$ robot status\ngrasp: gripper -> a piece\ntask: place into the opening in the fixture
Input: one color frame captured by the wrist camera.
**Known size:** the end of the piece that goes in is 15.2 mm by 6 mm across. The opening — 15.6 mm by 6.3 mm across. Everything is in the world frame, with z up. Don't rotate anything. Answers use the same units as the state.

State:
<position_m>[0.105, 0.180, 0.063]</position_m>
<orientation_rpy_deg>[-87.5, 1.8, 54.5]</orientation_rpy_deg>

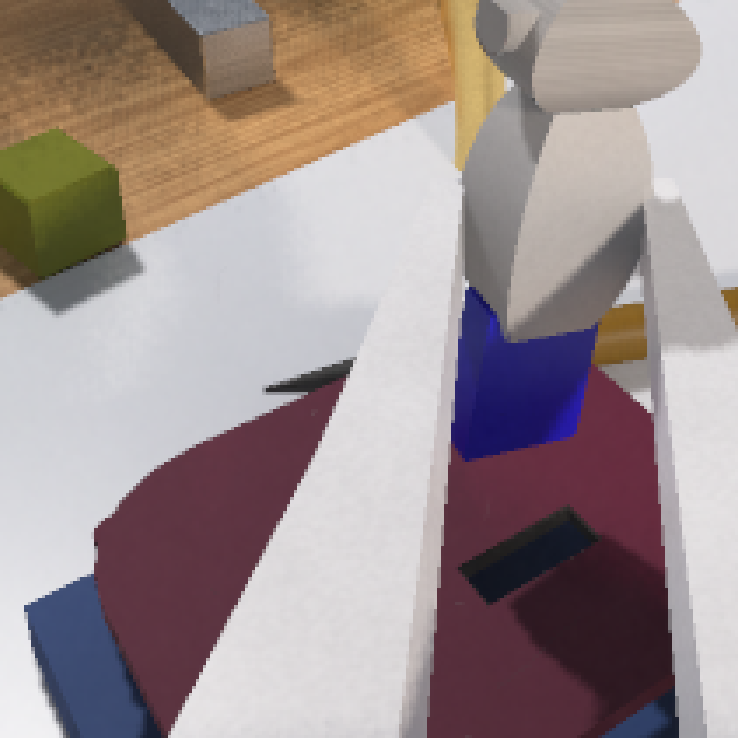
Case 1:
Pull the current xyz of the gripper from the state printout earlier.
[0.105, 0.180, 0.063]
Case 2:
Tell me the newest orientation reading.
[-87.5, 1.8, 54.5]
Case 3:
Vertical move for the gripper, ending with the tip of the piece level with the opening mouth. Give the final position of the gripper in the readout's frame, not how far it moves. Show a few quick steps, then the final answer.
Now at [0.105, 0.180, 0.063]
Move by [0.000, 0.000, -0.013]
x: 0.105 + 0.000 = 0.105
y: 0.180 + 0.000 = 0.180
z: 0.063 - 0.013 = 0.050
Final answer: [0.105, 0.180, 0.050]
